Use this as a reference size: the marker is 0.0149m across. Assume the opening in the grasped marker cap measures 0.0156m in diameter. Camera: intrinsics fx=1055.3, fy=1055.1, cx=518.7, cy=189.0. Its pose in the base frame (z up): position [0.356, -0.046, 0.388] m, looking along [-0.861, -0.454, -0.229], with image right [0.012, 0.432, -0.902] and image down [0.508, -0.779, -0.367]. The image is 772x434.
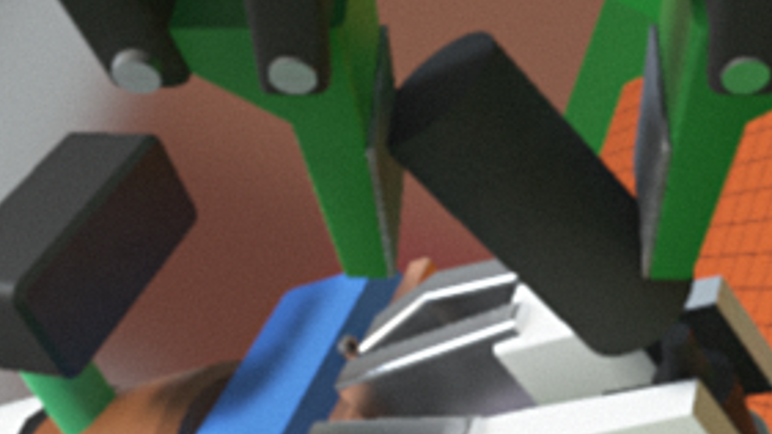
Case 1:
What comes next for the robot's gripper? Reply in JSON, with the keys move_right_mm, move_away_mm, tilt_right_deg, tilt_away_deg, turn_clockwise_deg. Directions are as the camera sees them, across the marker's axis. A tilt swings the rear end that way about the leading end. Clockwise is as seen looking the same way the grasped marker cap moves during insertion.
{"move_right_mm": 3.5, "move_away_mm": 3.9, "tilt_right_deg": 19, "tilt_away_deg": -6, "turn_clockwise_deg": 0}

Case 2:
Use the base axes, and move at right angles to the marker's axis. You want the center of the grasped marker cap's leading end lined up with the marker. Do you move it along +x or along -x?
-x

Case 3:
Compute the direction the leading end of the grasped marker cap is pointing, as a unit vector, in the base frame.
[-0.06, -0.44, -0.90]

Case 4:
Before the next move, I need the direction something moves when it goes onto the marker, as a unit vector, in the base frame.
[-0.13, -0.70, -0.70]

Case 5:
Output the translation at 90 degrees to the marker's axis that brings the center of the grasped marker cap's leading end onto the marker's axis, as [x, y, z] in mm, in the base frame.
[-4.1, 2.6, -1.8]

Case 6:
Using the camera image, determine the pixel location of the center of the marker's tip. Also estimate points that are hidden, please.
[675, 334]

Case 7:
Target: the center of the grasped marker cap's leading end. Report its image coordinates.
[638, 302]

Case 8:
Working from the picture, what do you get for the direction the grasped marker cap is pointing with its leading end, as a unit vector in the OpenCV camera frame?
[0.62, 0.64, 0.45]

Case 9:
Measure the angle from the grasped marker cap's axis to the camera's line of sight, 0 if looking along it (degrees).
54°

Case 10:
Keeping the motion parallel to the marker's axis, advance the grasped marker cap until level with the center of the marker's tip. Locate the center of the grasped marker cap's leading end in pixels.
[659, 359]
